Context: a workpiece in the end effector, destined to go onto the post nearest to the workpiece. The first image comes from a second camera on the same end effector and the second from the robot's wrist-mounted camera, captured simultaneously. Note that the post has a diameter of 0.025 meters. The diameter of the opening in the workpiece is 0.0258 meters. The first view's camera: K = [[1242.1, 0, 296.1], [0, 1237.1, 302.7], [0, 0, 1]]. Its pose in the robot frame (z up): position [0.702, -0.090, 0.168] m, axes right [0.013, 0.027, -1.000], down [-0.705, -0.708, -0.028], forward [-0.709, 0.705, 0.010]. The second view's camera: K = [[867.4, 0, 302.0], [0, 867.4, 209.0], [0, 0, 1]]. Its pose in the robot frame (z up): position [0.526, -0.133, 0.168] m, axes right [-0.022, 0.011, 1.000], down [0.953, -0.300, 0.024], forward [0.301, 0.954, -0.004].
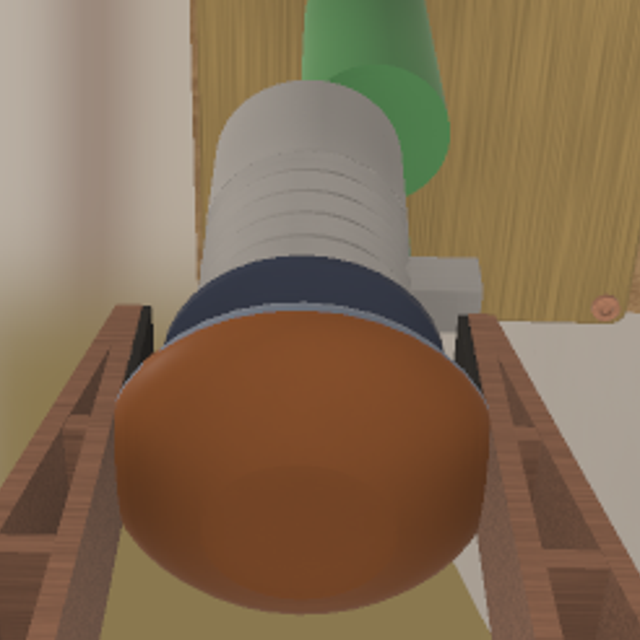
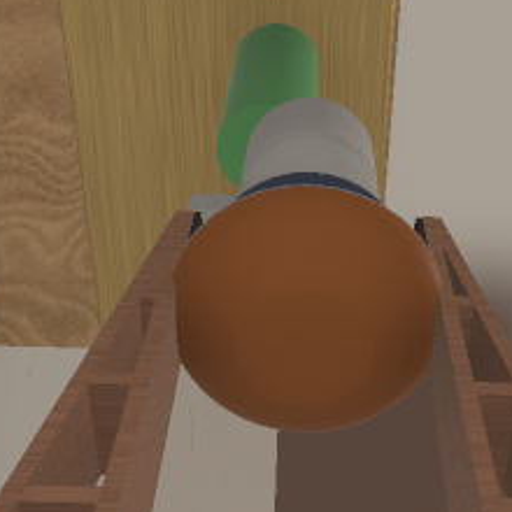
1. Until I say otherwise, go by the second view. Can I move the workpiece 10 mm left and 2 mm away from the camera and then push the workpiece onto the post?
No. Tilt the workpiece's back end 5.5° away from the camera, pivoting on its leading end. Then make that move, and push it straight on.
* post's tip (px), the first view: [374, 136]
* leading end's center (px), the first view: [308, 162]
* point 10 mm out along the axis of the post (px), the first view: [376, 162]
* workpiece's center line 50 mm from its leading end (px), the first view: [303, 361]
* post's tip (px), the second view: [266, 151]
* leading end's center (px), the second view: [309, 157]
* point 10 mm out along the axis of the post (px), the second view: [264, 170]
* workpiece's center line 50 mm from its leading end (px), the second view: [307, 258]
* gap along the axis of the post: 7 mm
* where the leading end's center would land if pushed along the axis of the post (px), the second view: [310, 144]
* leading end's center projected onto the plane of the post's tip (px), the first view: [309, 145]
